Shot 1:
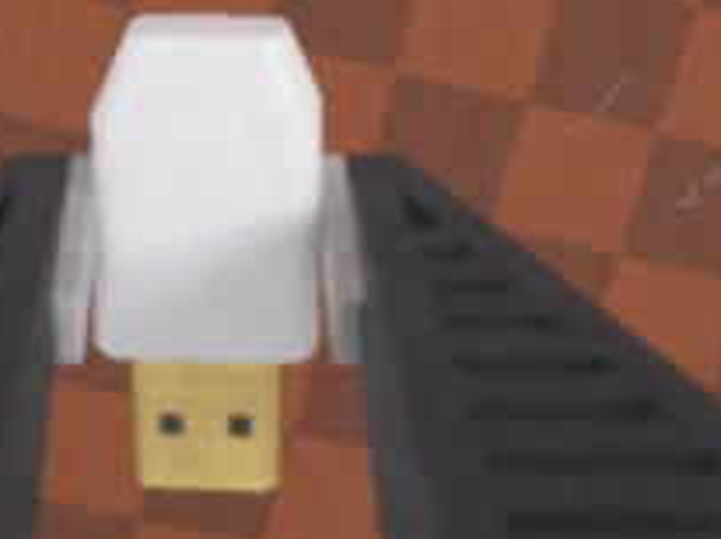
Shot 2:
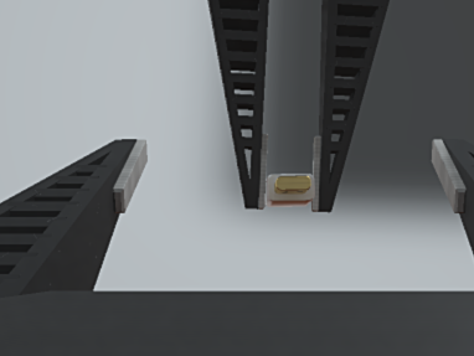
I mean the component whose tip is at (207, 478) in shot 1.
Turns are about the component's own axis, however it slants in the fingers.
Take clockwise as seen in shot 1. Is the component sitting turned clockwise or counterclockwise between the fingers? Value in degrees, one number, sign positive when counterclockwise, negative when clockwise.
-4
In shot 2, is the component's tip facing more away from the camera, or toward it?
toward
